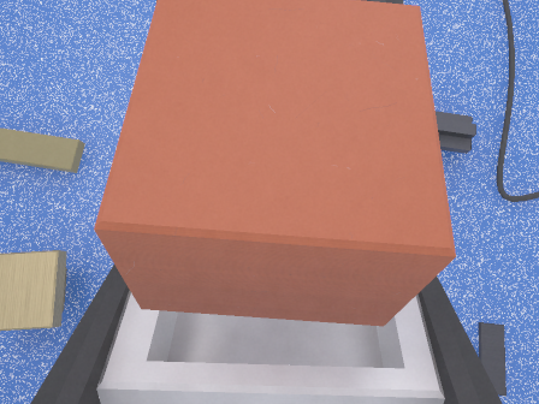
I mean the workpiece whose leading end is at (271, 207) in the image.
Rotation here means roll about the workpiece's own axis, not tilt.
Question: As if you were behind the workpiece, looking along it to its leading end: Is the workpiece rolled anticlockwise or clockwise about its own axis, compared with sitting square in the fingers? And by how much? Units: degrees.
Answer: clockwise, 1.6 deg

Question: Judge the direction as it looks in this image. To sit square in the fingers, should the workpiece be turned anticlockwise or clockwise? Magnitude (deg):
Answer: anticlockwise, 1.6 deg

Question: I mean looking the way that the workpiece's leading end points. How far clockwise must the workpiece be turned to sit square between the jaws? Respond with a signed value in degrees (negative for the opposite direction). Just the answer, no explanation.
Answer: -1.6
